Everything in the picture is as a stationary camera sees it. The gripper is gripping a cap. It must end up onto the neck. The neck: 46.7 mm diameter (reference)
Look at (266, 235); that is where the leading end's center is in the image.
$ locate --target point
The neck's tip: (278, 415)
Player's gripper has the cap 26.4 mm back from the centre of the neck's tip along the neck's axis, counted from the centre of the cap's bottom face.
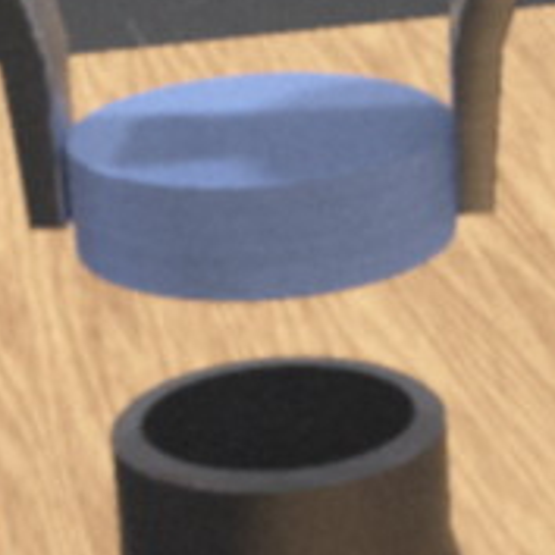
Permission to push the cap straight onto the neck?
Yes. It's lined up and straight, so push it straight on.
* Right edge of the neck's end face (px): (439, 404)
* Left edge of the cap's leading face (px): (75, 248)
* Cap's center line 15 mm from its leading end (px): (259, 129)
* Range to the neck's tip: 39.4 cm
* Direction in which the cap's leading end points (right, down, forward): [0.06, 0.94, 0.33]
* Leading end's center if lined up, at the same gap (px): (265, 235)
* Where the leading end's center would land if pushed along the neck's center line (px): (278, 415)
